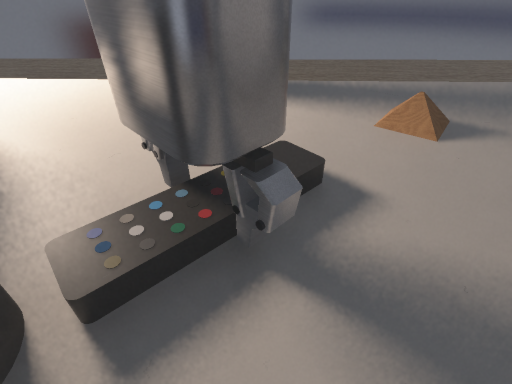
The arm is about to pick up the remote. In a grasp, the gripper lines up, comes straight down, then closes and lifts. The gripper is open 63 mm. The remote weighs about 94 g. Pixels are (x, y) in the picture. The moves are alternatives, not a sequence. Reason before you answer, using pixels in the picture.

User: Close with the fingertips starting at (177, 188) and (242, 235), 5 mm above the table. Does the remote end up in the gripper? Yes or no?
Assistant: Way in: clear.
The fingers overlap it by 13 mm from their tips.
Width at the pads: 43 mm
Once gripped, the pads press on it head-on.
Weight: about 94 g
Center of mass: (212, 206), 1 mm horizontally from the middle of where it's gripped
The pads can hold that.
Answer: Yes

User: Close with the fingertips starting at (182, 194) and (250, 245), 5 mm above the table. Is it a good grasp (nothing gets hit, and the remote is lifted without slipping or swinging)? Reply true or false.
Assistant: Way in: clear.
The fingers overlap it by 13 mm from their tips.
Width at the pads: 43 mm
Once gripped, the pads press on it head-on.
Weight: about 94 g
Center of mass: (212, 206), 4 mm horizontally from the middle of where it's gripped
The pads can hold that.
Answer: true

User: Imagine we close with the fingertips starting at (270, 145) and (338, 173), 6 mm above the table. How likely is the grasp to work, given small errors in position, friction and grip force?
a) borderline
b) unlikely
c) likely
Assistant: Way in: clear.
The fingers overlap it by 11 mm from their tips.
They meet a corner or a slope.
That's too steep for friction to hold.
Answer: b

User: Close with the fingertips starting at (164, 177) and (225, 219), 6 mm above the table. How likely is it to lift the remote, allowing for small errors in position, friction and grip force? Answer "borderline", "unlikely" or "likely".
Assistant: Way in: a finger hits the remote at (215, 210).
Answer: unlikely

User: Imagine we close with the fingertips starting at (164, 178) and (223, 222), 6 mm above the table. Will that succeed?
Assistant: Way in: a finger hits the remote at (212, 213).
Answer: No.

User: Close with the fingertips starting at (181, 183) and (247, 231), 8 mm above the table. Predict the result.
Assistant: Way in: clear.
The fingers overlap it by 10 mm from their tips.
Width at the pads: 43 mm
Once gripped, the pads press on it head-on.
Weight: about 94 g
Center of mass: (212, 206), 2 mm horizontally from the middle of where it's gripped
The pads can hold that.
Answer: It's held firmly, and lifts cleanly.
